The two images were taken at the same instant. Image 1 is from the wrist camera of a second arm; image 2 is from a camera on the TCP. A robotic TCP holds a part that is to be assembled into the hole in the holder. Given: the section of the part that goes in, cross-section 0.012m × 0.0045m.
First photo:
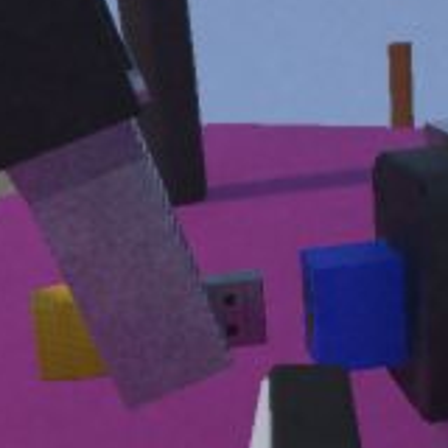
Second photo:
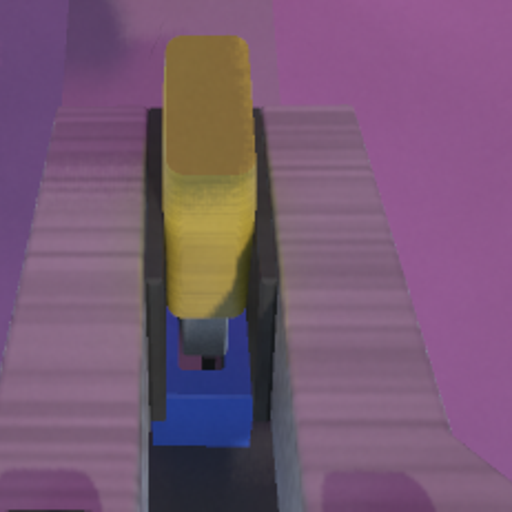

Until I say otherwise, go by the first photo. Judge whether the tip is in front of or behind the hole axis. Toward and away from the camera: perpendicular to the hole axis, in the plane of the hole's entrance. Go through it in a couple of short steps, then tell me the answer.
The first photo: tip at (262, 305), hole at (309, 311)
The second photo: tip at (203, 302), hole at (200, 315)
Let g be the gap along the axis, d the offset away from the first photo's camera, and s the offset downward in the first photo
s ≈ -2.1 mm
In the first photo it looks 7.7 mm out along the axis: 0.98 g + 0.19 d = 7.7
In the second photo it looks 0.3 mm across the axis (right is positive): 0.91 d - 0.41 s = 0.3
Solving: g = 8.0 mm, d = -0.6 mm
=> In front
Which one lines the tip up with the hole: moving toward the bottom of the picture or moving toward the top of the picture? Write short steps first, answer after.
Tip at (262, 305), hole at (309, 311)
Gap along the axis ≈ 8.0 mm
Pushed straight in, it lands at (308, 299)
Its miss has a component of 12.2 px toward the top of the picture
Scale that way ≈ 5.93 px/mm
Offset = 12.2 / 5.93 = 2.1 mm
=> Down
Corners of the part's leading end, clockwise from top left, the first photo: (257, 268), (262, 276), (267, 344), (262, 334)
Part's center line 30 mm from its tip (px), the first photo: (82, 330)
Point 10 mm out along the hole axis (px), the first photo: (251, 319)
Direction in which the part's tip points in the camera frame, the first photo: [0.98, -0.11, 0.15]
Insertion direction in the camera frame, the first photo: [0.98, -0.11, 0.15]
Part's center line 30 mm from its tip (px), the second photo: (207, 149)
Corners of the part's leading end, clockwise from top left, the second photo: (181, 251), (222, 251), (226, 356), (183, 356)
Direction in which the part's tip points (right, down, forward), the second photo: [0.04, 0.66, 0.75]
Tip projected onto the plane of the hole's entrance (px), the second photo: (202, 333)
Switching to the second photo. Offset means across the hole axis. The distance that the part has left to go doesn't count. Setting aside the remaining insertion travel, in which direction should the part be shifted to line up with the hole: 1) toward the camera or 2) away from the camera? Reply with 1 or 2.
2
